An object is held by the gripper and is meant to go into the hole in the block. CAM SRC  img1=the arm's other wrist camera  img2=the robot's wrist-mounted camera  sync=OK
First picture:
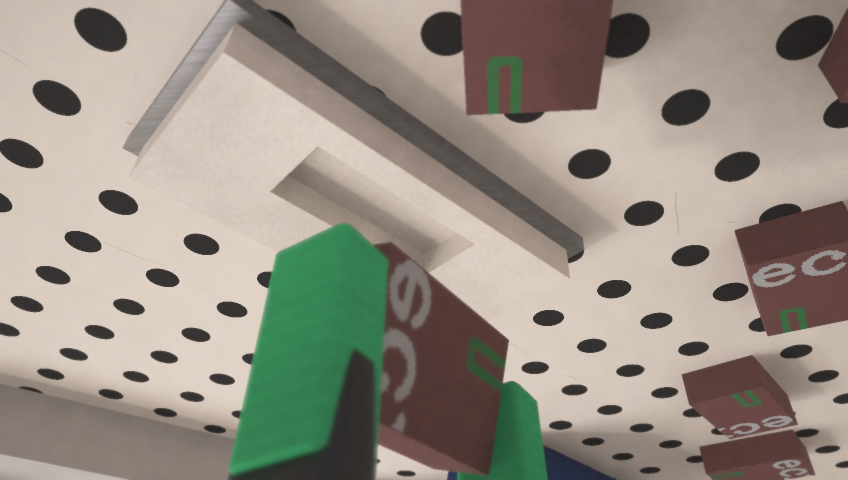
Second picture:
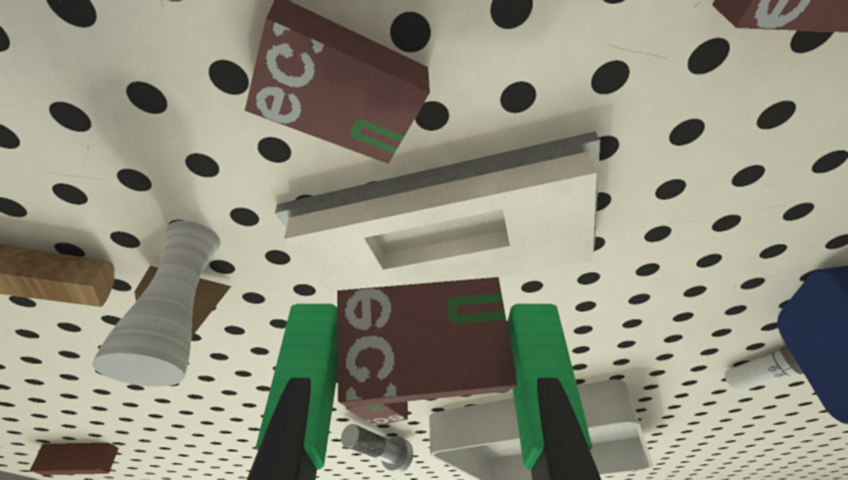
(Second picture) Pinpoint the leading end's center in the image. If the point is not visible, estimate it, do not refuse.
(418, 291)
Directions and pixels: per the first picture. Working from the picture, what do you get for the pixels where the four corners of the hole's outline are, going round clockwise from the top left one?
(269, 191), (317, 146), (475, 244), (423, 276)
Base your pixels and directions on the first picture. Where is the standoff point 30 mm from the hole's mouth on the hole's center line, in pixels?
(362, 337)
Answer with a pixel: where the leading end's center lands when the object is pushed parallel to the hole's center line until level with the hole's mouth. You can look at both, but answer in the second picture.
(416, 199)
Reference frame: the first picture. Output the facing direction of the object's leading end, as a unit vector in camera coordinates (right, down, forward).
[0.20, -0.86, 0.48]
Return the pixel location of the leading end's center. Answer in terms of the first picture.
(429, 298)
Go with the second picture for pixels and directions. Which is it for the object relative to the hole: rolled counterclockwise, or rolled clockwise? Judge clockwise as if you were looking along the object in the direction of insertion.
clockwise
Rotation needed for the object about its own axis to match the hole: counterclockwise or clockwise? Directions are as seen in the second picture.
counterclockwise
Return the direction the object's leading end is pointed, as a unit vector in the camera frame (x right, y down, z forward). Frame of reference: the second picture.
[-0.09, -0.90, 0.44]
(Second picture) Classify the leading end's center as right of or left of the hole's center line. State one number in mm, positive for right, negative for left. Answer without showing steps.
-6
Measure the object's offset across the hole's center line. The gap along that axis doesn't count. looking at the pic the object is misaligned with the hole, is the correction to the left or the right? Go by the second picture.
to the right
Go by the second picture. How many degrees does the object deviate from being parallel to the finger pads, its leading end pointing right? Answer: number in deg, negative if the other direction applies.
-5.3
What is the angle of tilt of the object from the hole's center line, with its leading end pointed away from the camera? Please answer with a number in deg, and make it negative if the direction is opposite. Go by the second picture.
-13.8
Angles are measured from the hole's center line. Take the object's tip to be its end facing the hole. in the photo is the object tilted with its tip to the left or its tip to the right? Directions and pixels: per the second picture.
left
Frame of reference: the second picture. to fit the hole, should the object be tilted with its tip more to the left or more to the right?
right
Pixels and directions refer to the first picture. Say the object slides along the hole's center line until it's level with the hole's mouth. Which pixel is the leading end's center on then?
(435, 168)
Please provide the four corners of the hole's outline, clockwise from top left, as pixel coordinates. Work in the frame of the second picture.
(363, 237), (502, 209), (510, 246), (383, 269)
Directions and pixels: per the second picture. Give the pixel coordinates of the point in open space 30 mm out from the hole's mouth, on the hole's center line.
(443, 325)
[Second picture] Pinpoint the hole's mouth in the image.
(438, 241)
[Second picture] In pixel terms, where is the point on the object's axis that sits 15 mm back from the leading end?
(424, 354)
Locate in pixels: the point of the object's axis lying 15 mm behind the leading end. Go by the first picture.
(411, 384)
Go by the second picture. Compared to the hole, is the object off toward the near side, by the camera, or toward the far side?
Toward the near side, 20 mm.
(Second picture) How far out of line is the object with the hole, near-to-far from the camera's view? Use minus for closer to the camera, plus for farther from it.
-20 mm
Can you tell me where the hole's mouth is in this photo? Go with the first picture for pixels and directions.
(376, 219)
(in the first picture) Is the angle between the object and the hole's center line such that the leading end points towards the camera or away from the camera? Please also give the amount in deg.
11.4° towards
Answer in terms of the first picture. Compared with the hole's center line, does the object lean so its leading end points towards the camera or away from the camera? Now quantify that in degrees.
11.4° towards
